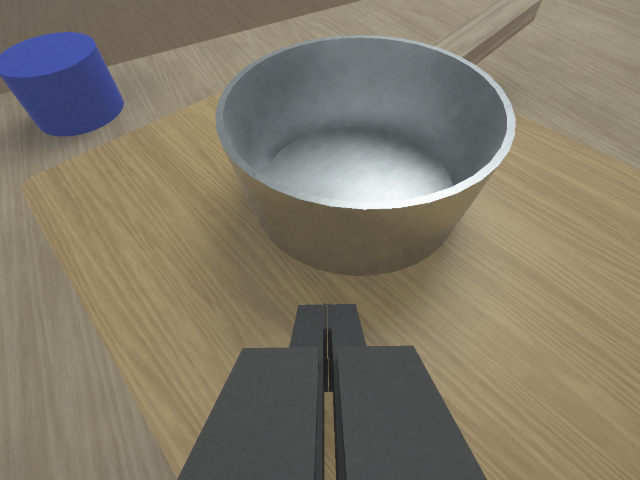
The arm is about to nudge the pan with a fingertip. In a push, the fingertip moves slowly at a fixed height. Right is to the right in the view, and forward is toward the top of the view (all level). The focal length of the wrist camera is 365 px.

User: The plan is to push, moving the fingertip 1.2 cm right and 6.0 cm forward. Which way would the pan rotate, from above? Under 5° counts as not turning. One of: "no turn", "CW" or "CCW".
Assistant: no turn
